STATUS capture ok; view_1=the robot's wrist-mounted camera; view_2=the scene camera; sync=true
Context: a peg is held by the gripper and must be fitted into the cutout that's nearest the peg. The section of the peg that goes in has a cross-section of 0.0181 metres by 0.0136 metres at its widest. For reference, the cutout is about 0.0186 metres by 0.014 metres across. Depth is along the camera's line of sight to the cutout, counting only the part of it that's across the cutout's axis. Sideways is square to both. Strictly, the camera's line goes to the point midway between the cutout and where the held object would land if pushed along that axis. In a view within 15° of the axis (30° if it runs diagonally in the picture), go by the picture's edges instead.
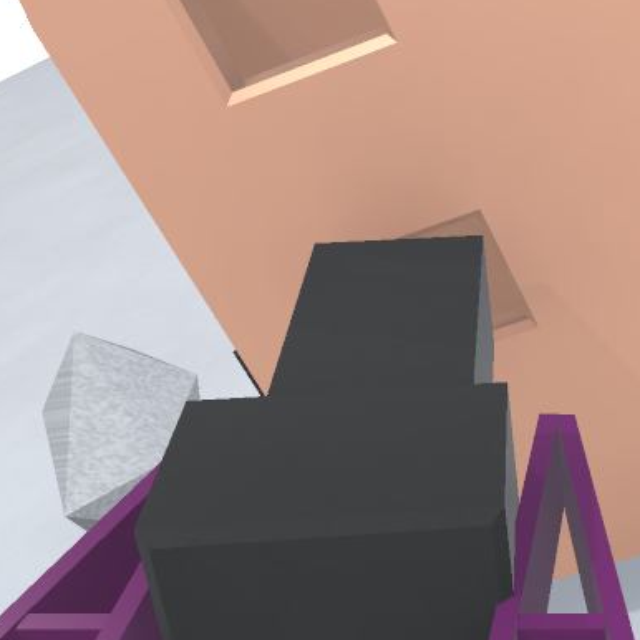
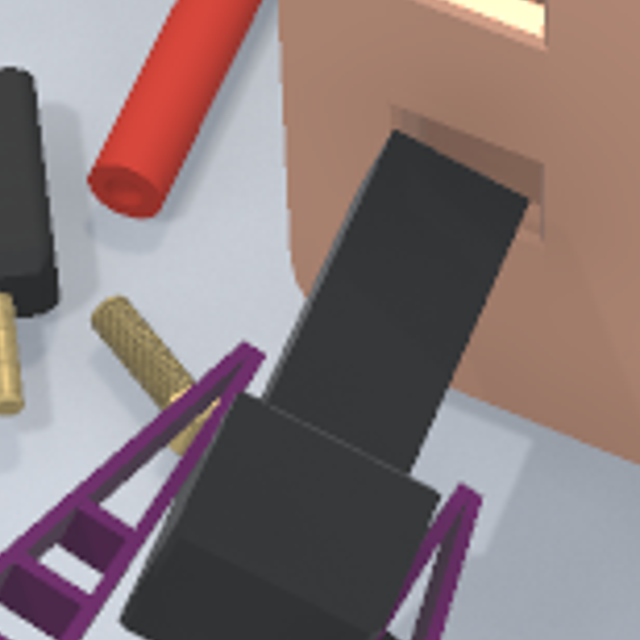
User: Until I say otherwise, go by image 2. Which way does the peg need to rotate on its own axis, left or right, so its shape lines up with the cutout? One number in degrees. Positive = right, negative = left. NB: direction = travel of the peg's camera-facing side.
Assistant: -20

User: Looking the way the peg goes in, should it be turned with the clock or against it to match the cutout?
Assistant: Against it

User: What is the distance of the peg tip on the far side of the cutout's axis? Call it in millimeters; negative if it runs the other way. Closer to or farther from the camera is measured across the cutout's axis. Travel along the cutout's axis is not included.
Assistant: -3

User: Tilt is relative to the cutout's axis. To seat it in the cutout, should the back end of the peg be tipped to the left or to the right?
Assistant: left
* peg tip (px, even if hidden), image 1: (407, 293)
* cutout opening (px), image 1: (429, 296)
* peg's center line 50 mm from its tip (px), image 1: (366, 545)
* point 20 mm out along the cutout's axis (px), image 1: (397, 384)
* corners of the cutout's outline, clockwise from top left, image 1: (329, 270), (475, 219), (527, 322), (386, 369)
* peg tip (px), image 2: (445, 190)
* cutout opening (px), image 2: (466, 176)
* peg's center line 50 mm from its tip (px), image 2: (296, 519)
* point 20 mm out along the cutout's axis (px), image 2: (389, 295)
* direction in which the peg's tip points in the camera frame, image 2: [0.33, -0.78, 0.53]
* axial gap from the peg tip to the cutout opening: 5 mm
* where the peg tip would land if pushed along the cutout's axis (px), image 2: (466, 157)
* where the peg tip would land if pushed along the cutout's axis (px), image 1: (416, 271)

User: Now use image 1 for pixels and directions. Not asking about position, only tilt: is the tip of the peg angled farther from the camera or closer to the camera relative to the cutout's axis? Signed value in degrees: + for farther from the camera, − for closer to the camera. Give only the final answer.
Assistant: 5
